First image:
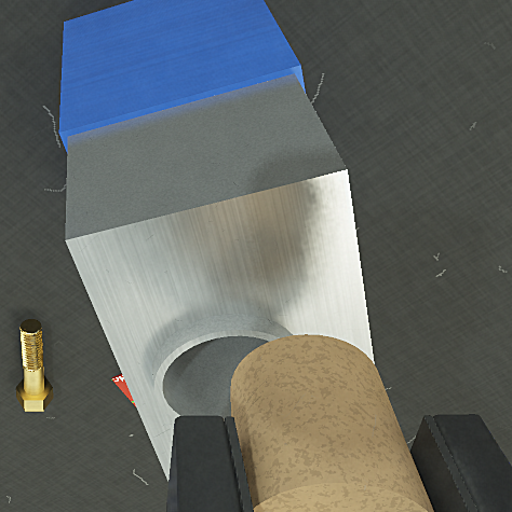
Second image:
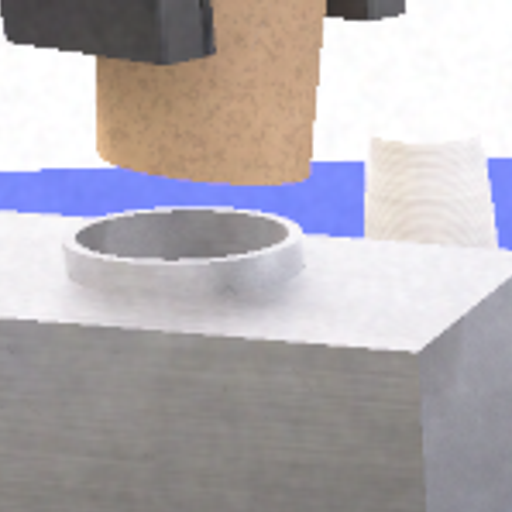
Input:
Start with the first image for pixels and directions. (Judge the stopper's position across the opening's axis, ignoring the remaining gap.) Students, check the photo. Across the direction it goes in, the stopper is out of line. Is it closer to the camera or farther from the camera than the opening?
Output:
Closer
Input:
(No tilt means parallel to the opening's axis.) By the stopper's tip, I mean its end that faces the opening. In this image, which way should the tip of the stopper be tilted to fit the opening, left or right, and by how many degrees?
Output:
Left, 5 degrees
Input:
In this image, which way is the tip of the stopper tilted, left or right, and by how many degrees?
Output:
Right, 5 degrees
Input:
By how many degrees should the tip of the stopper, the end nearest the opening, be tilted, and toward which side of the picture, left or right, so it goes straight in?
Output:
5° to the left
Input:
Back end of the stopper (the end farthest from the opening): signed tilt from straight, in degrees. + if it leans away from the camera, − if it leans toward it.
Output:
-5°
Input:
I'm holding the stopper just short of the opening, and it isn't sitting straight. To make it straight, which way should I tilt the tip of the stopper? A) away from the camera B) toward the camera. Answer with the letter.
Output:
B
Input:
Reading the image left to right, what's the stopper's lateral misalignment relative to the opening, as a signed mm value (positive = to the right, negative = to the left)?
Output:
+12.5 mm
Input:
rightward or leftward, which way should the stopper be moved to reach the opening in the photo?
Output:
leftward
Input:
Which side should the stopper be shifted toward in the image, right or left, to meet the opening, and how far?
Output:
Left, 12.5 mm
